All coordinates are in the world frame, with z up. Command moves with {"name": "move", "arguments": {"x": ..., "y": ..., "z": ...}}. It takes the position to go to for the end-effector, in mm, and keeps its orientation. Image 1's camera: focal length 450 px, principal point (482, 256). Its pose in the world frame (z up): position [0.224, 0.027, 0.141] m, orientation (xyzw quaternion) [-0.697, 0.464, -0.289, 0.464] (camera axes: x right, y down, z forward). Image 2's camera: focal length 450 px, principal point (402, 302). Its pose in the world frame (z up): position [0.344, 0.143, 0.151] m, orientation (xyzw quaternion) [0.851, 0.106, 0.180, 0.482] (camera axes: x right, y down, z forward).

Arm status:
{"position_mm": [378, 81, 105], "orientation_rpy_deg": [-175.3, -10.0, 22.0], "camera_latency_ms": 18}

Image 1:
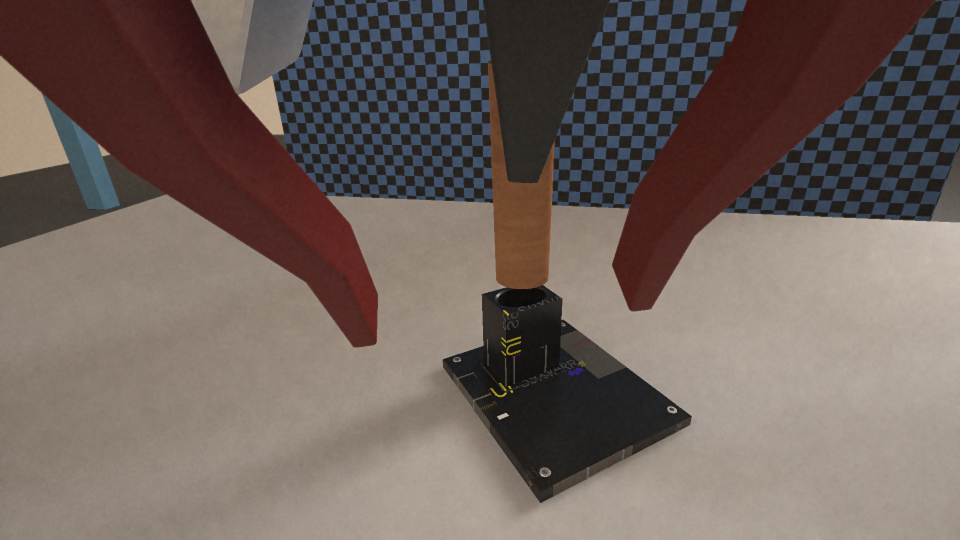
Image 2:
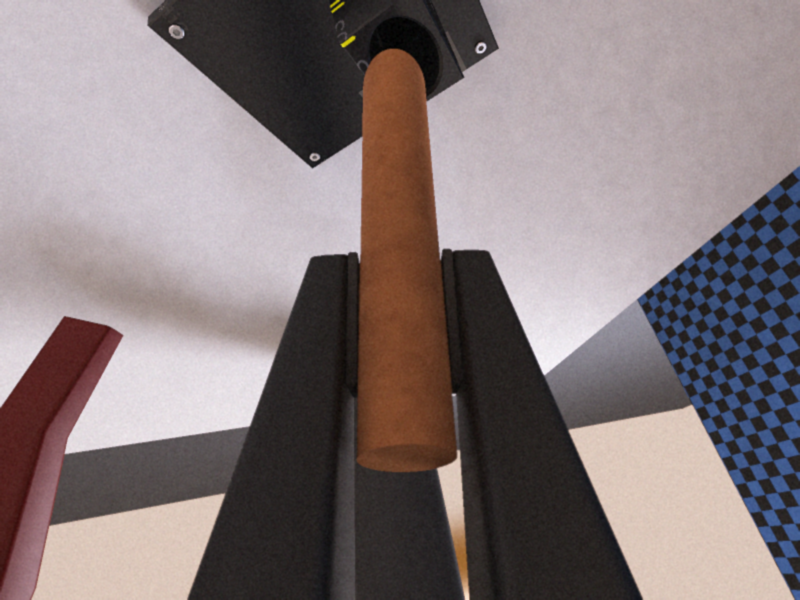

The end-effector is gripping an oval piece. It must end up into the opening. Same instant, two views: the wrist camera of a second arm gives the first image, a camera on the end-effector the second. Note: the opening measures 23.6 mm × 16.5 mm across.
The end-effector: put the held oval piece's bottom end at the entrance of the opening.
{"name": "move", "arguments": {"x": 383, "y": 83, "z": 94}}
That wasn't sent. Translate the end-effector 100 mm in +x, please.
{"name": "move", "arguments": {"x": 478, "y": 81, "z": 105}}
